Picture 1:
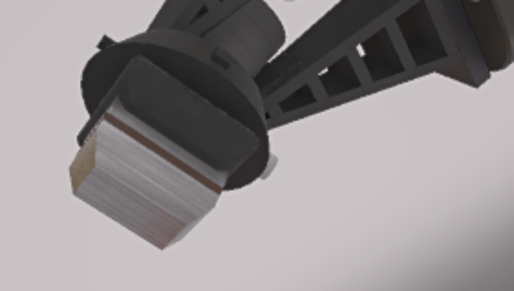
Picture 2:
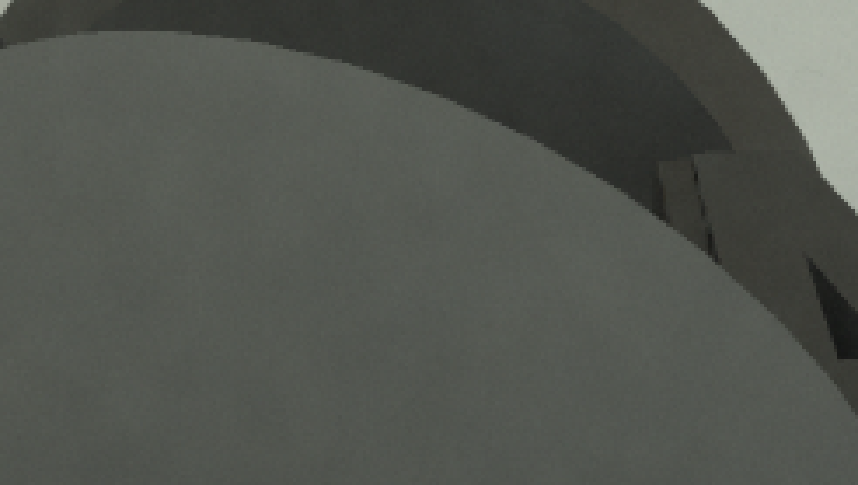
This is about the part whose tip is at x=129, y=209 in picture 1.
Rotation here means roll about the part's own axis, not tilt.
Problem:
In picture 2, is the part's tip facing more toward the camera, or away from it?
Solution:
Away
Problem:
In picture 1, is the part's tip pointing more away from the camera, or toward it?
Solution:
Toward
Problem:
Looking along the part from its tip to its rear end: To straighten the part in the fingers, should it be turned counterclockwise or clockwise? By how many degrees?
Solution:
Clockwise, 30.2 deg
